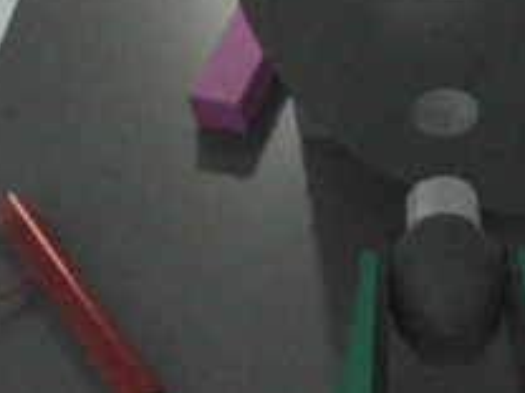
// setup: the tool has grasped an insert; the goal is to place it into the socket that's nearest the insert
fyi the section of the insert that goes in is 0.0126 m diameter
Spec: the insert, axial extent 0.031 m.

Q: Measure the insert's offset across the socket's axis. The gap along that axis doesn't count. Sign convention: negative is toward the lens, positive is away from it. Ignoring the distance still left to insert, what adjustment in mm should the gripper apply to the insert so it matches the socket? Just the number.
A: 6.4
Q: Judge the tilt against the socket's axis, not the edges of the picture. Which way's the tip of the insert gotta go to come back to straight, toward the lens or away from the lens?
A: Toward
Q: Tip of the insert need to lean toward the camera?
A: Yes
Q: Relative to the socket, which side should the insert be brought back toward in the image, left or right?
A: Right
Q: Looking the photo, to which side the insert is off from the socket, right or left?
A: Left
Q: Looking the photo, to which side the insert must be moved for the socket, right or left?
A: Right
